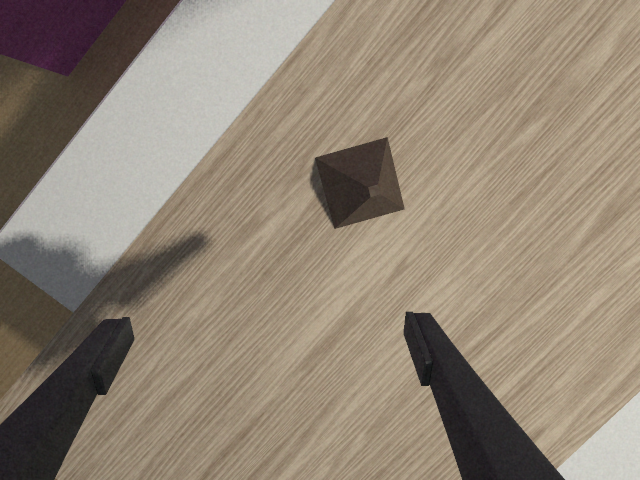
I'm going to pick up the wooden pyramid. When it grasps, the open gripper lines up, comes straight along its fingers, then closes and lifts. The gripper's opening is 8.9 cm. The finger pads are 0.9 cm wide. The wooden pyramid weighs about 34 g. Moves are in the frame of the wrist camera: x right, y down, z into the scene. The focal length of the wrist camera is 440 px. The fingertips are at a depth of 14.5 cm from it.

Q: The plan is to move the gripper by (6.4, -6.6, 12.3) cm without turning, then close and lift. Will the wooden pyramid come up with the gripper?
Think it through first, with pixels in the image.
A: Open fingertips: (324, 177) and (469, 176)
Their height above the table: 3.8 cm
Way in: clear.
The fingers overlap it by 2.1 cm from their tips.
Width at the pads: 2.1 cm
Once gripped, the pads press on it about 25° from head-on.
Weight: about 34 g
Center of mass: (363, 185)
The pads can hold that.
Answer: Yes.

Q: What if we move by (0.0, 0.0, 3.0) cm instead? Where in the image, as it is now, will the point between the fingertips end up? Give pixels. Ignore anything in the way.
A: (278, 310)

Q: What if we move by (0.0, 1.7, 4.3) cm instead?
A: (281, 346)
